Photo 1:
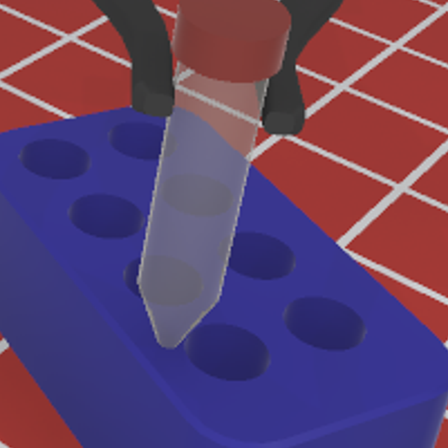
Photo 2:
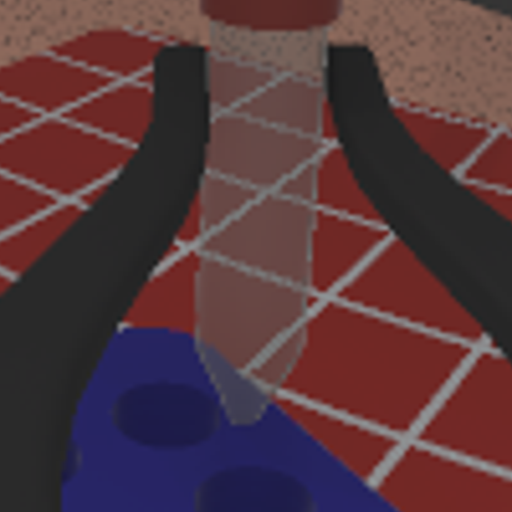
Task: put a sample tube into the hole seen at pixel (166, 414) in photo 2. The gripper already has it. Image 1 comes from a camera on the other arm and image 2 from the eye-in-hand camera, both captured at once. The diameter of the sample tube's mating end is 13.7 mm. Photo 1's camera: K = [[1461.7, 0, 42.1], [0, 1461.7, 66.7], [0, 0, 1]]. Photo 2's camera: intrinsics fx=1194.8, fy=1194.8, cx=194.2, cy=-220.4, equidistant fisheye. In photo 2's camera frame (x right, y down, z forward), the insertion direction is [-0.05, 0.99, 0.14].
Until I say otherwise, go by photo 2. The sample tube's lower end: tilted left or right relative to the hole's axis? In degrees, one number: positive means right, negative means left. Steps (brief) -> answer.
Lower end at [243, 418]
50 mm back along its center line: [266, 71]
If it were straight, that would be at [273, 77]
The difference has a component of 6.1 px left
At about 8.67 px/mm, that's 6.1 / 8.67 = 0.7 mm
Its top leans asin(0.7 / 50) = 1° that way, so its lower end points right
Final answer: 1
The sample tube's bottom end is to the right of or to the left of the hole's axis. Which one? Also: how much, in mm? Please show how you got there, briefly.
Lower end at [243, 418], hole at [166, 414]
Gap along the axis ≈ 0.2 mm
Pushed straight in, it lands at [243, 419]
Its miss has a component of 77.5 px right
Scale that way ≈ 7.64 px/mm
Offset = 77.5 / 7.64 = 10.1 mm
Final answer: right, 10.1 mm
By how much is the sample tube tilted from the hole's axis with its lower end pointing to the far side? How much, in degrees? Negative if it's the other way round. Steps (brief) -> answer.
If it were straight, the sample tube would be seen about 51° from end-on
It's seen about 54° from end-on
Its top leans 54 - 51 = 3° to the far side, so its lower end points to the near side
Final answer: -3
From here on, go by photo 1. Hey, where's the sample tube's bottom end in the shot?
[167, 341]
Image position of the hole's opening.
[227, 351]
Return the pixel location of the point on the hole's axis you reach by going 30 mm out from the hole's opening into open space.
[257, 206]
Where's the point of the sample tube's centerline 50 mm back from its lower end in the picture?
[218, 95]
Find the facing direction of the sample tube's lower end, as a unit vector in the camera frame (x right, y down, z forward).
[-0.11, 0.84, 0.53]
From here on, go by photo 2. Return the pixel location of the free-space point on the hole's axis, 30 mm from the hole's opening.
[176, 223]
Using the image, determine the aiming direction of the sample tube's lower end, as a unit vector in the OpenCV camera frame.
[-0.04, 0.99, 0.10]
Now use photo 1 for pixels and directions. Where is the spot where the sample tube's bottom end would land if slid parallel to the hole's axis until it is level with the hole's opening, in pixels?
[167, 342]
